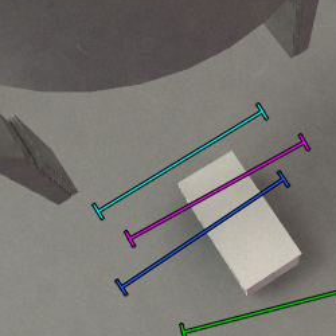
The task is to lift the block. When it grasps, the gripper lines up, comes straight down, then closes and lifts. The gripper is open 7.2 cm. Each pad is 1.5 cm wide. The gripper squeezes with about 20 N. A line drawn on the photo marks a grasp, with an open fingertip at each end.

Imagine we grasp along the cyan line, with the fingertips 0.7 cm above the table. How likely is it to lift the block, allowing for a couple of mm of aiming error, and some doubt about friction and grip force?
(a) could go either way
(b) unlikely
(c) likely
b
